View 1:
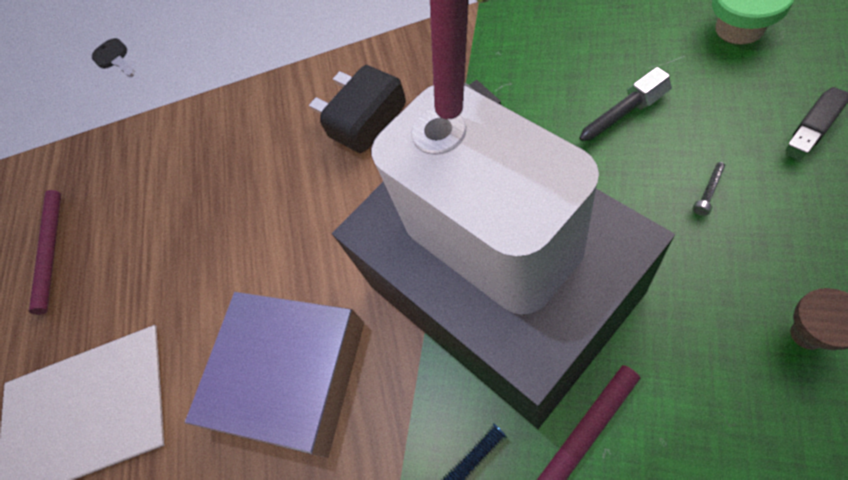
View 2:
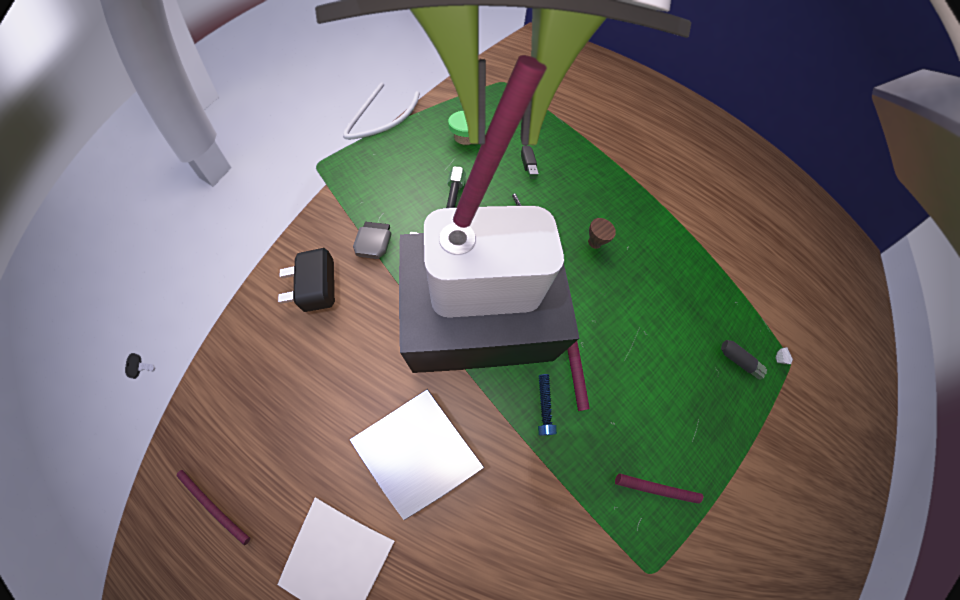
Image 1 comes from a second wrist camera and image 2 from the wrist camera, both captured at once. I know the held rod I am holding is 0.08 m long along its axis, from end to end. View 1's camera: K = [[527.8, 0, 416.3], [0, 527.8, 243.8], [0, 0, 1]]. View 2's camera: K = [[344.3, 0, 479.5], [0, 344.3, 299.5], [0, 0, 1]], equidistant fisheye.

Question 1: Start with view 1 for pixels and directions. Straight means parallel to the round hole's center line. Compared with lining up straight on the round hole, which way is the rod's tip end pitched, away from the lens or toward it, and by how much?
Away from the lens, 10.7°

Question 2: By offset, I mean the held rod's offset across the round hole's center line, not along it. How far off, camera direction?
0.8 mm too far from the camera.

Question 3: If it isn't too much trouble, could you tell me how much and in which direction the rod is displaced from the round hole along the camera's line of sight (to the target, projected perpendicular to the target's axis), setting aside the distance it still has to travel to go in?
0.8 mm away from the camera
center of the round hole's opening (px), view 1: x=438, y=128
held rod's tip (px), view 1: x=448, y=106
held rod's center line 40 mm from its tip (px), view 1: x=449, y=7
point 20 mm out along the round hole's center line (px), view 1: x=425, y=82
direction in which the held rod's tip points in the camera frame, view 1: [0.06, 0.30, 0.95]
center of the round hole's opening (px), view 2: x=457, y=237
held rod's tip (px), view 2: x=462, y=220
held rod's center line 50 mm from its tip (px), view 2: x=498, y=137
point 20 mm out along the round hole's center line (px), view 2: x=458, y=210
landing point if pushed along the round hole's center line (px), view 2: x=461, y=229
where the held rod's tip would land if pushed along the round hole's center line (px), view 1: x=452, y=123
